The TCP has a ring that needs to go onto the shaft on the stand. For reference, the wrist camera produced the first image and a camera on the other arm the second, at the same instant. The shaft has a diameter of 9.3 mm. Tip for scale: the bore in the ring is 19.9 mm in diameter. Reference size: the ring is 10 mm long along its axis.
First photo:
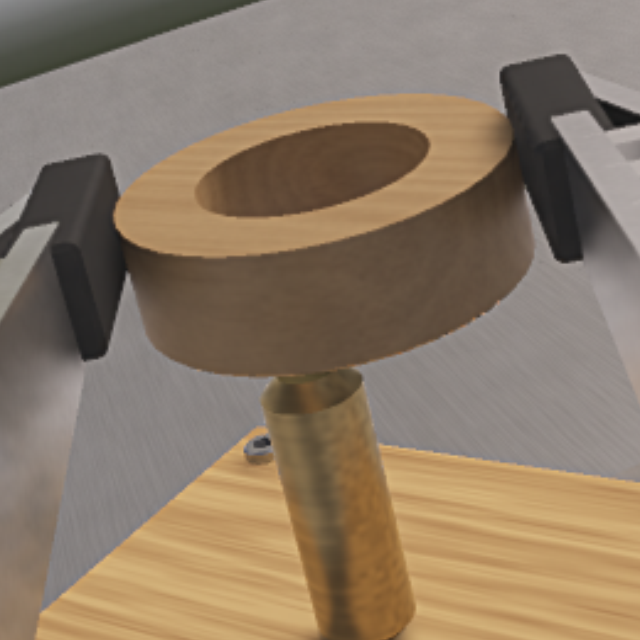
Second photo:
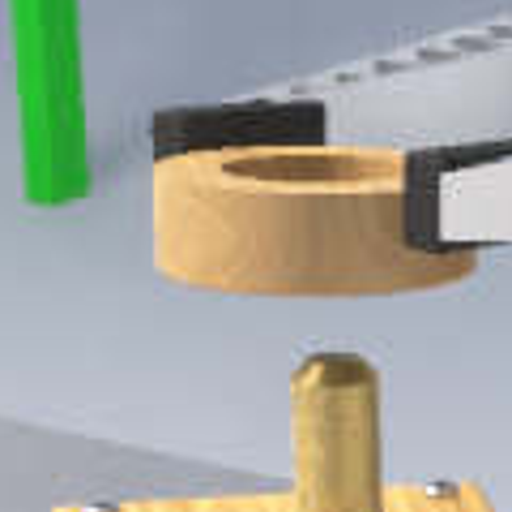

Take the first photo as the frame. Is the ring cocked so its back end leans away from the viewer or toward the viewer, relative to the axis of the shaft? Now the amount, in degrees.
toward, 1 degree
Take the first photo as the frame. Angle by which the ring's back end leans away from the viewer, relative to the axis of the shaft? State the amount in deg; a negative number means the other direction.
-1
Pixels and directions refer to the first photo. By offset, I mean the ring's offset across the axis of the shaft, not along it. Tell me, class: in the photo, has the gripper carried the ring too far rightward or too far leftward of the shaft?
It has carried it too far rightward.
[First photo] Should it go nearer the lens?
No
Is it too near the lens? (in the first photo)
Yes
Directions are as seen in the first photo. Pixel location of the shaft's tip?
(306, 369)
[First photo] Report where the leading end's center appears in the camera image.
(337, 278)
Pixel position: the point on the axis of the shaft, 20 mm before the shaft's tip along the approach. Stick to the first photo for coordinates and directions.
(254, 156)
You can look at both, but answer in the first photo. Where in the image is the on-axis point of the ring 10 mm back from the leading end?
(311, 169)
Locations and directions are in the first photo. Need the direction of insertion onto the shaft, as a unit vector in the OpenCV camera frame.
[0.23, 0.94, 0.27]
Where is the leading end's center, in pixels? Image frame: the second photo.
(318, 266)
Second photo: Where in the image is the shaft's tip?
(334, 357)
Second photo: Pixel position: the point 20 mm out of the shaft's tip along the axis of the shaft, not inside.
(327, 165)
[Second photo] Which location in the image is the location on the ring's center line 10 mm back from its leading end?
(316, 170)
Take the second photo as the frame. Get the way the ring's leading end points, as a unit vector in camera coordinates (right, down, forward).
[-0.03, 0.95, 0.31]
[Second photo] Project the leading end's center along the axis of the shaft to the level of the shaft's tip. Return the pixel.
(321, 347)
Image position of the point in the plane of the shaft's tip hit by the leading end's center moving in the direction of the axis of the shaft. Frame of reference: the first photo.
(359, 370)
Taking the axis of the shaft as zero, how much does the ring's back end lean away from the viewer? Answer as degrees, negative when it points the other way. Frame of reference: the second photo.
+1
